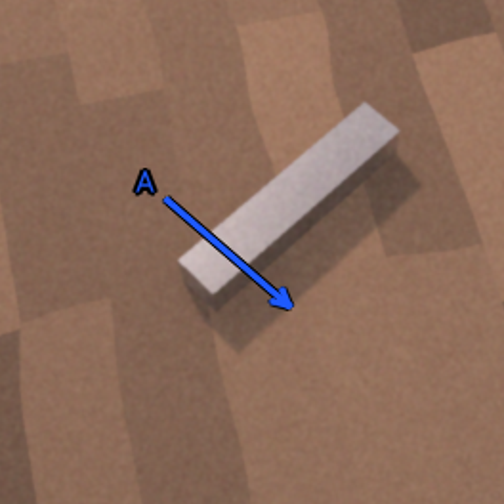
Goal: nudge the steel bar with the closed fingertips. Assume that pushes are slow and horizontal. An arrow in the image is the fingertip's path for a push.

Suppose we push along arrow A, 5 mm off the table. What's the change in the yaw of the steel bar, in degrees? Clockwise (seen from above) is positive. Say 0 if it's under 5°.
-40
